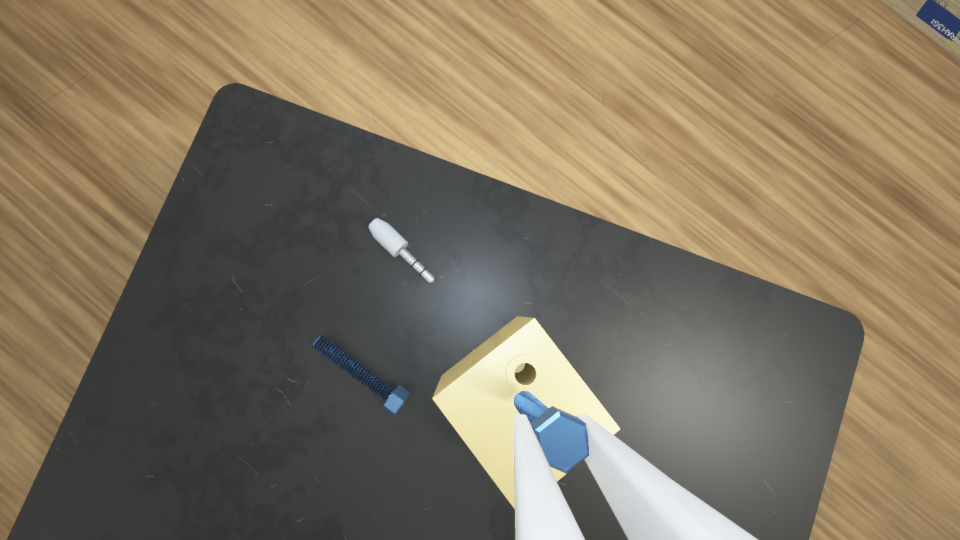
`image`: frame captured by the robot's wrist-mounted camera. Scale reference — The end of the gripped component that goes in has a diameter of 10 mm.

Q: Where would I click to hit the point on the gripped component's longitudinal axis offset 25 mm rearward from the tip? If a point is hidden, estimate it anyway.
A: [534, 412]
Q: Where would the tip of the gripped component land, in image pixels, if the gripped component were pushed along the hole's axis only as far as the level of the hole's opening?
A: [521, 396]
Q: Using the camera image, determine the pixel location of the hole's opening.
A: [525, 373]
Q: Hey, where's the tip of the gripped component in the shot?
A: [524, 401]
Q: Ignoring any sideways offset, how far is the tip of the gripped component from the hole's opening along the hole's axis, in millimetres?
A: Hard to tell when looking along the axis: probably 0 to 21 mm. A side view would help.
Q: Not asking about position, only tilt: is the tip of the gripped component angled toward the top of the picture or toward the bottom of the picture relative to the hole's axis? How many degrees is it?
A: 2.0 degrees down
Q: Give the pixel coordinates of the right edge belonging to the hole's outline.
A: [536, 373]
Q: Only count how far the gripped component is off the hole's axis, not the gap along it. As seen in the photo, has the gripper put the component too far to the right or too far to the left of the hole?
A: It has put it too far to the left.
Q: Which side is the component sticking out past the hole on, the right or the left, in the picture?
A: left
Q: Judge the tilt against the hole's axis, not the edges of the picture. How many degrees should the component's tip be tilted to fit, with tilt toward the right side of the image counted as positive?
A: 2.2°
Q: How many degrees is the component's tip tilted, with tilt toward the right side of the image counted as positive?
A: -2.2°
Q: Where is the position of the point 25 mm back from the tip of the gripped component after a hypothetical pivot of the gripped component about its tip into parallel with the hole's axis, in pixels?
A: [532, 415]
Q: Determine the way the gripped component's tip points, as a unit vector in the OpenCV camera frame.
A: [-0.07, 0.13, 0.99]
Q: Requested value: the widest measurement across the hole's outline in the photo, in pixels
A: 22
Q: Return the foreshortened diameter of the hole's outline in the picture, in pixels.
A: 22
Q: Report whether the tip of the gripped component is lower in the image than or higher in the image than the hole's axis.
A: lower
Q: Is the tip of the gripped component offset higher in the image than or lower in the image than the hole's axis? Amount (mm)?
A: 10.6 mm lower
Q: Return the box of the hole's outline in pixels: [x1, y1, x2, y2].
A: [514, 362, 536, 385]
